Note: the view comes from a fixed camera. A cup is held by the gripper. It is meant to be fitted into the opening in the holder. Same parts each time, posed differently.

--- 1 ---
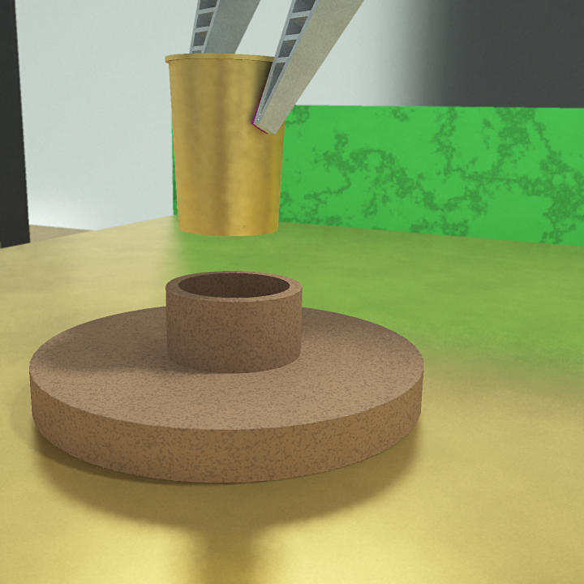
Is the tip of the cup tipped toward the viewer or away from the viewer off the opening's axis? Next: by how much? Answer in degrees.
0°
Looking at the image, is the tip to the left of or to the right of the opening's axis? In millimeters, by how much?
2.8 mm left
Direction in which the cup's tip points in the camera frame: [-0.02, 0.97, 0.23]

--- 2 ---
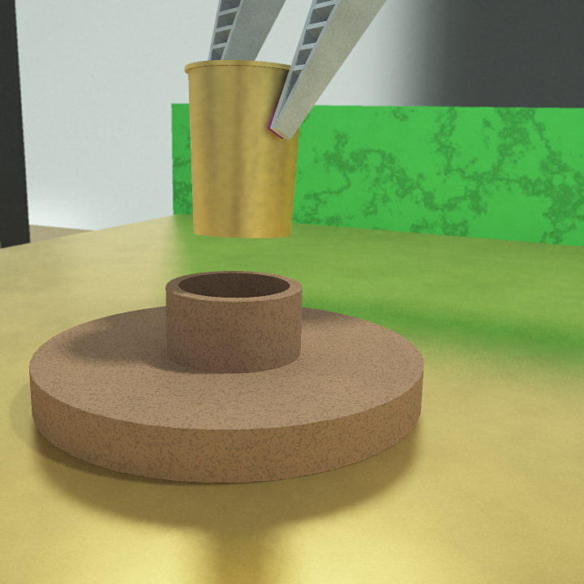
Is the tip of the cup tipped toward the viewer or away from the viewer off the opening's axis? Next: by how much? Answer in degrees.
4° toward
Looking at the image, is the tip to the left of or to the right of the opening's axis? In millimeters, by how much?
3.6 mm right
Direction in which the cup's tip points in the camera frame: [-0.03, 0.99, 0.16]

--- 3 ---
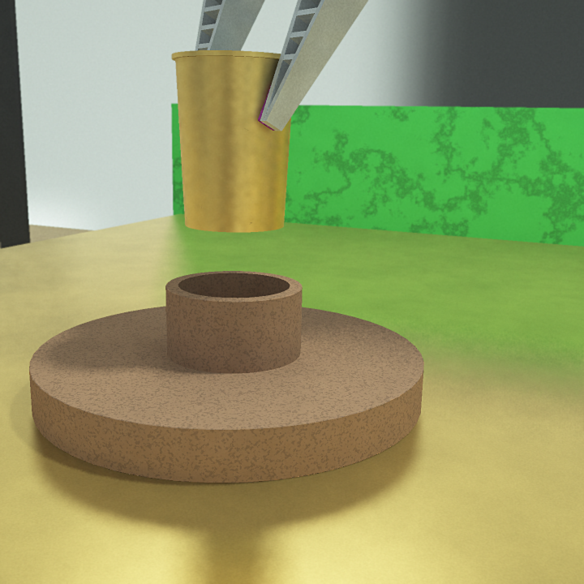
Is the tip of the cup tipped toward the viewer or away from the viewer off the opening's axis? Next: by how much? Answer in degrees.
0°
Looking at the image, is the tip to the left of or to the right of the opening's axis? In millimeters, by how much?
0.0 mm
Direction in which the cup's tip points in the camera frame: [-0.02, 0.97, 0.23]

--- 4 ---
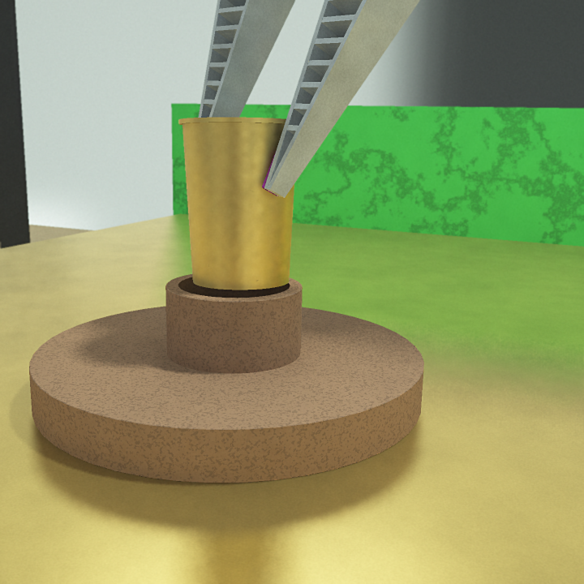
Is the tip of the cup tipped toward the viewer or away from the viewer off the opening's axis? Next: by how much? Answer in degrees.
3° toward
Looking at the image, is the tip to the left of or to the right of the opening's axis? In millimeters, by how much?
3.2 mm right
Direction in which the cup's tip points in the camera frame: [-0.01, 0.98, 0.19]

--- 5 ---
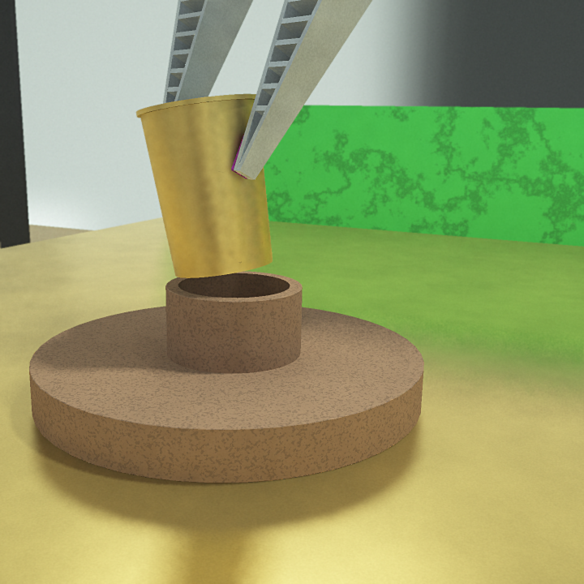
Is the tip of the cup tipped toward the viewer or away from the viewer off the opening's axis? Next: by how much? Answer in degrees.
4° toward
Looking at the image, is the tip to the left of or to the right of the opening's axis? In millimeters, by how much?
4.8 mm left
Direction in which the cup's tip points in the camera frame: [0.14, 0.97, 0.18]

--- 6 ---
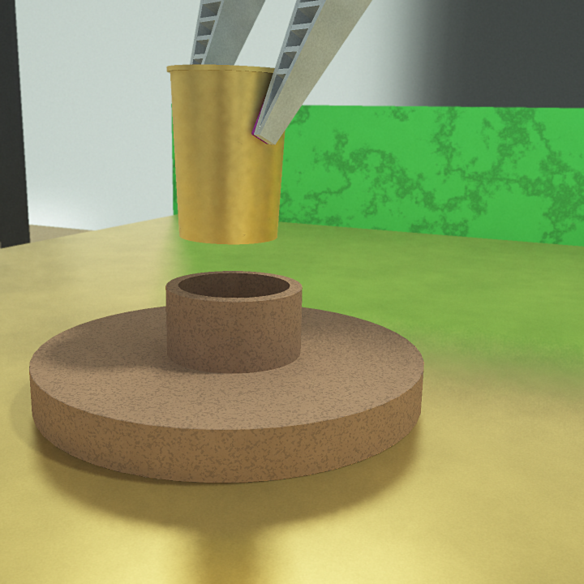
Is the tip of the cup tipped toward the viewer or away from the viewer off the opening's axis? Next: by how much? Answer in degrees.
1° away
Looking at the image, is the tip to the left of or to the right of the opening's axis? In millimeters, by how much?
2.8 mm left
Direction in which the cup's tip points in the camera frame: [-0.03, 0.97, 0.24]

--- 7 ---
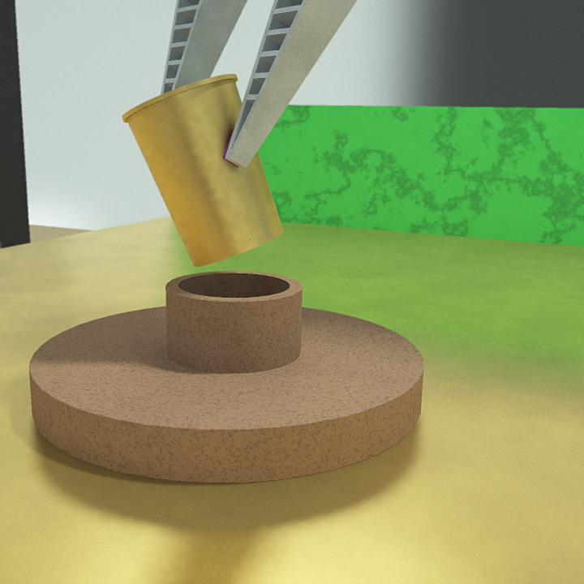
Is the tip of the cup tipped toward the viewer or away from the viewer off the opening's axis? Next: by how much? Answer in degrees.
4° toward
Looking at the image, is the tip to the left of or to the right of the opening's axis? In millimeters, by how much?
1.9 mm right
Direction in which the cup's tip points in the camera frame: [0.35, 0.92, 0.18]

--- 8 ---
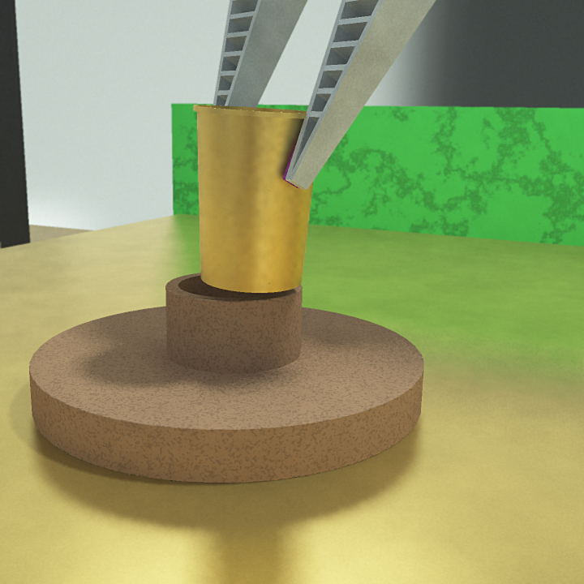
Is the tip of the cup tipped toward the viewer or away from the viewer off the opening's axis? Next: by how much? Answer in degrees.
3° away
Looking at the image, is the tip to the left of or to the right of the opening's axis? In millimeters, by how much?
7.8 mm right
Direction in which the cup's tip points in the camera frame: [-0.06, 0.96, 0.27]
